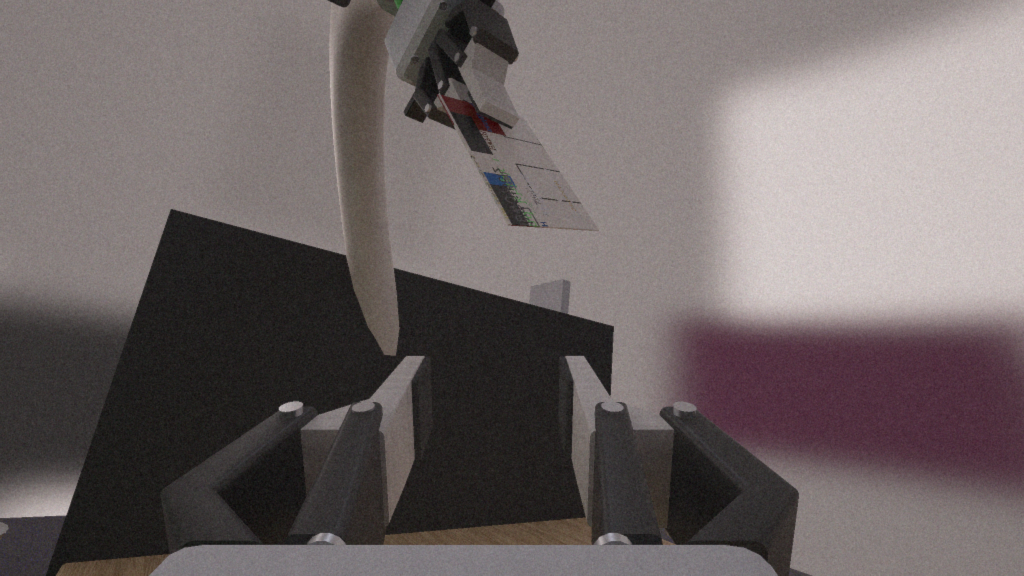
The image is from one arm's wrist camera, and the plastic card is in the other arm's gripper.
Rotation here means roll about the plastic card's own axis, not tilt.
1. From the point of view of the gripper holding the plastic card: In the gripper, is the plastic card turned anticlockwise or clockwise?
clockwise
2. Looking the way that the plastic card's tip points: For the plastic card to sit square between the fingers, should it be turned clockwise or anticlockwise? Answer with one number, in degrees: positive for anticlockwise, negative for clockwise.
8
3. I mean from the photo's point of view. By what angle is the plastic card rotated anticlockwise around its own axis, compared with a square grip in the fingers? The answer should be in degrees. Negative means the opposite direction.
8
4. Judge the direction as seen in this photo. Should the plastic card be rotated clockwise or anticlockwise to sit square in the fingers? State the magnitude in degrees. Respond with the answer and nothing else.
clockwise, 8°
